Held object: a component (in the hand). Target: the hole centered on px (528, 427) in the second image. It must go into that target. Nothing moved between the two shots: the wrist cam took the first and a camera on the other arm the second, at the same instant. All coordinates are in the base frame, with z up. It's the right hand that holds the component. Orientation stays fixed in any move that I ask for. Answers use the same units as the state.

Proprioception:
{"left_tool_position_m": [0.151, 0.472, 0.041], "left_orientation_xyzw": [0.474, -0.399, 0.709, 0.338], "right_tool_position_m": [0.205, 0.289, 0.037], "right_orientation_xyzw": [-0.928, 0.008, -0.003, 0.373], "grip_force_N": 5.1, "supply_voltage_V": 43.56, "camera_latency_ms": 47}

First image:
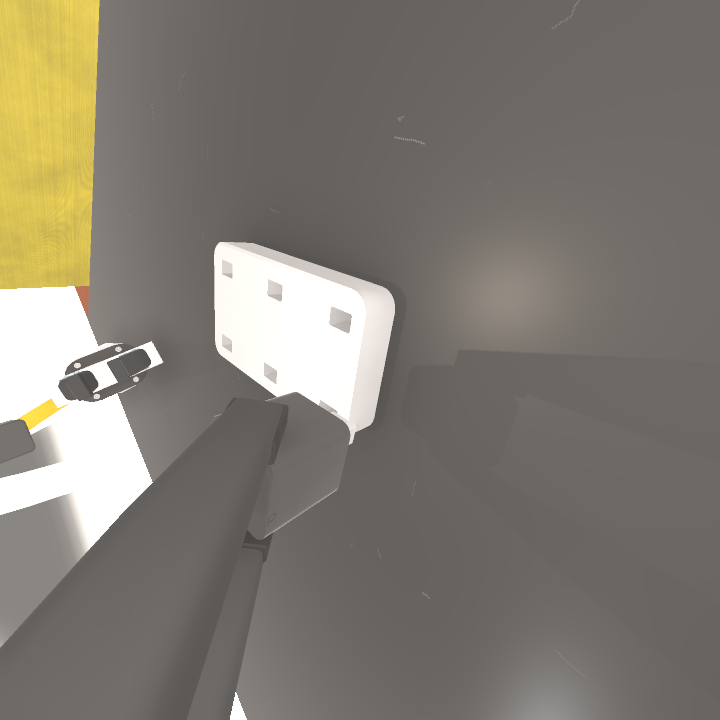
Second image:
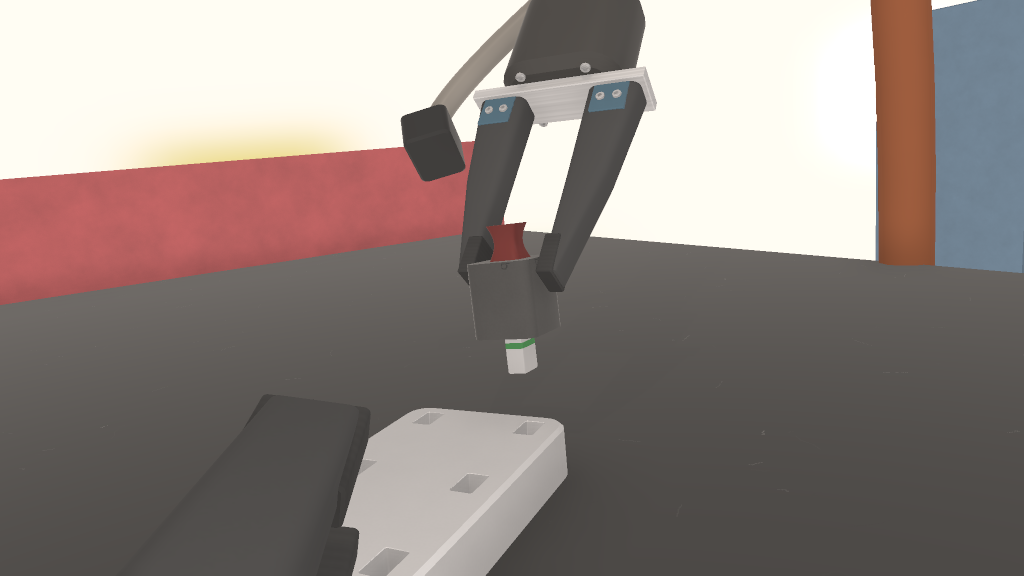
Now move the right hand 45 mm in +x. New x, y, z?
[0.250, 0.289, 0.037]
